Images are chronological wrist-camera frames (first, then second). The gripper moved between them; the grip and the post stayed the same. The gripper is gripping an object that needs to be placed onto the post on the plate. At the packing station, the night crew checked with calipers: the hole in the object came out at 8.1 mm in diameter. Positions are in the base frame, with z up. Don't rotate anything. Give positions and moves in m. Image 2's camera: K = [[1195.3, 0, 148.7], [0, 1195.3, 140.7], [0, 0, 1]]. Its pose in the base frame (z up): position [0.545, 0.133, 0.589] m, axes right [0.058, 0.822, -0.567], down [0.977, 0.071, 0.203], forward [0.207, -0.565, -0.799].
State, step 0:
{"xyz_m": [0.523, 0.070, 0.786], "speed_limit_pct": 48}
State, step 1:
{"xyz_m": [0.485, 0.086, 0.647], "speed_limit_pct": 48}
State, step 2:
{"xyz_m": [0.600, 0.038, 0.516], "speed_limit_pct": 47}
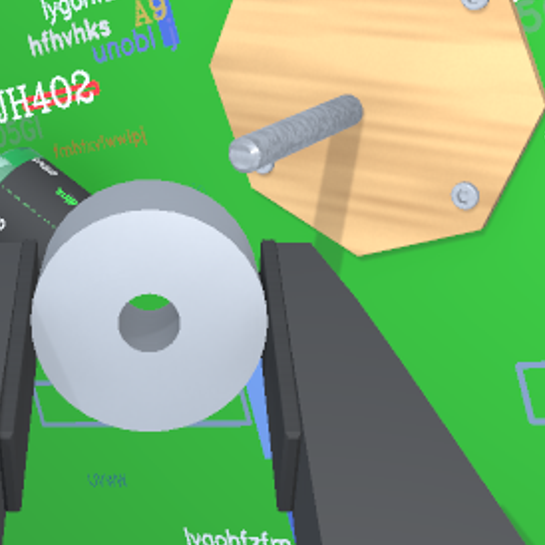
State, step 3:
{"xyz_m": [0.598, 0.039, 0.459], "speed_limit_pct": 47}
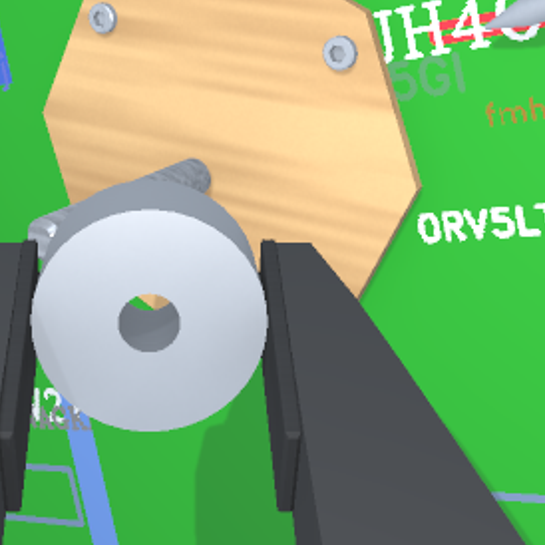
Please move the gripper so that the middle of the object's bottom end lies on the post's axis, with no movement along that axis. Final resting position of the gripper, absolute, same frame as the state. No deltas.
[0.598, 0.011, 0.459]
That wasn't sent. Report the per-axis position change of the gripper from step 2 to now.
[-0.002, 0.001, -0.057]
